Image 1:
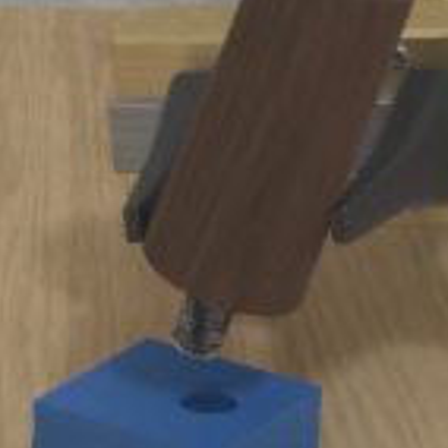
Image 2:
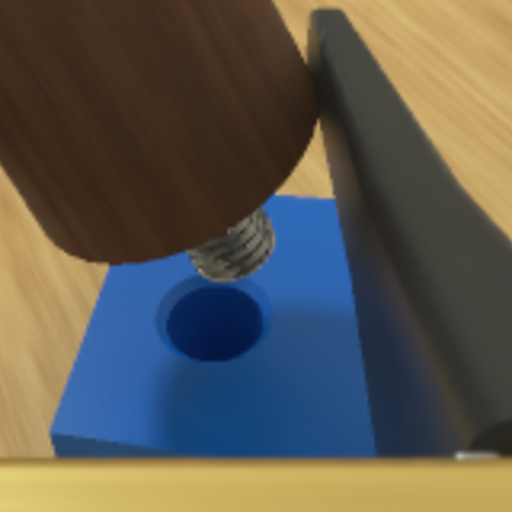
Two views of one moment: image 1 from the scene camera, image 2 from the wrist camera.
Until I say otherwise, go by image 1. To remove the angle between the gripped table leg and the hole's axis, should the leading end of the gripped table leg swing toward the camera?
yes
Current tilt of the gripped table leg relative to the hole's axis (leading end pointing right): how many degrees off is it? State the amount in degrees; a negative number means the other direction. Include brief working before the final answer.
Leading end at (194, 345)
50 mm back along its center line: (282, 118)
If it were straight, that would be at (203, 95)
The difference has a component of 79.1 px right
At about 5.44 px/mm, that's 79.1 / 5.44 = 14.5 mm
Its back end leans asin(14.5 / 50) = 17° that way, so its leading end points left
Answer: -17
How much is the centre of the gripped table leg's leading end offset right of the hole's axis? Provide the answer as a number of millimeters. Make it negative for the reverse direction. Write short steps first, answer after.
Leading end at (194, 345), hole at (209, 398)
Gap along the axis ≈ 10.4 mm
Pushed straight in, it lands at (192, 395)
Its miss has a component of 17.2 px left
Scale that way ≈ 5.19 px/mm
Offset = 17.2 / 5.19 = 3.3 mm
Answer: -3.3
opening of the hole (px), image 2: (214, 315)
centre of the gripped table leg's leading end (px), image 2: (236, 249)
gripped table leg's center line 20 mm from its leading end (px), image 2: (161, 123)
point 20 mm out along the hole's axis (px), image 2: (195, 188)
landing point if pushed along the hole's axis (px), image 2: (244, 313)
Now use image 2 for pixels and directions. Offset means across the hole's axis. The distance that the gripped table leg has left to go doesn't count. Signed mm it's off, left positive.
-3.5 mm
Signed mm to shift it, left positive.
3.5 mm
